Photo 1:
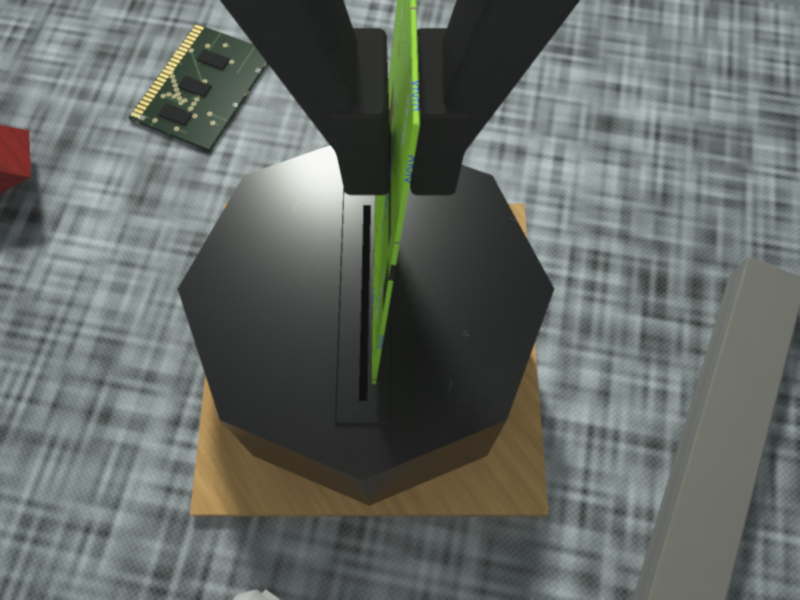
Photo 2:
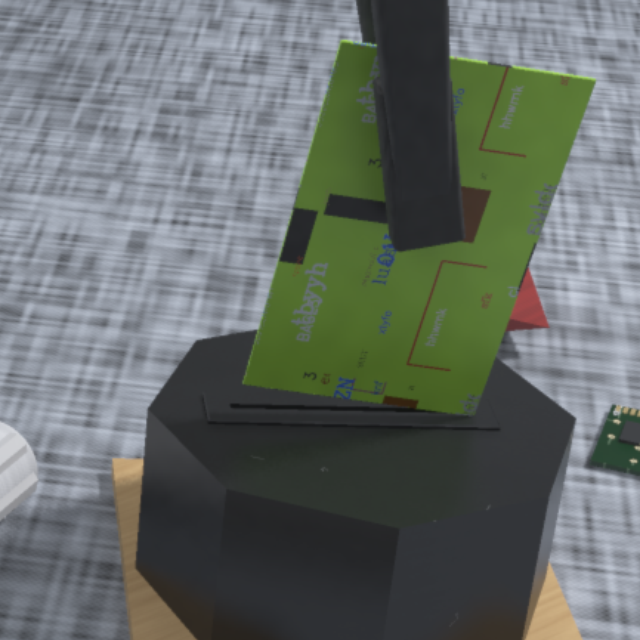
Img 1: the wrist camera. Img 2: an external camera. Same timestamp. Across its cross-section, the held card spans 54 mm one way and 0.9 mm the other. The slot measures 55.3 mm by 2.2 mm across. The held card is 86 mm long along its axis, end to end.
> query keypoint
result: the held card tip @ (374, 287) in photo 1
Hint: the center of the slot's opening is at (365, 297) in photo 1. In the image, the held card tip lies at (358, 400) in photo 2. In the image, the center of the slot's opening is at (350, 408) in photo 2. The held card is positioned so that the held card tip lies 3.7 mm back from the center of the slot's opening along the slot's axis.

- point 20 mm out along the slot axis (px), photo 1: (361, 263)
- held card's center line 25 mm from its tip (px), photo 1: (382, 229)
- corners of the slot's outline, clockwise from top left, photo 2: (230, 403), (468, 409), (469, 413), (231, 408)
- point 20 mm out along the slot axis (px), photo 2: (360, 331)
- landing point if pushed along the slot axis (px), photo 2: (356, 414)
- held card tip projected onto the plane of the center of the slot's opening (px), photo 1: (375, 293)
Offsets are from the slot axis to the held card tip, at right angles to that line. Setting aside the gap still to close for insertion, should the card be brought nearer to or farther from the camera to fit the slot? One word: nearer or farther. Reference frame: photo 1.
nearer
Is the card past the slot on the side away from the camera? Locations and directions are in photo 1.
Yes
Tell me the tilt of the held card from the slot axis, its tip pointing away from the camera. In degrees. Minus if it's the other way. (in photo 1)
-7
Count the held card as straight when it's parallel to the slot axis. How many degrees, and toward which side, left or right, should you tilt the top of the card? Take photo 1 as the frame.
6 degrees, left
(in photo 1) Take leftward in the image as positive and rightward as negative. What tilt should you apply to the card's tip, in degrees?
-6°
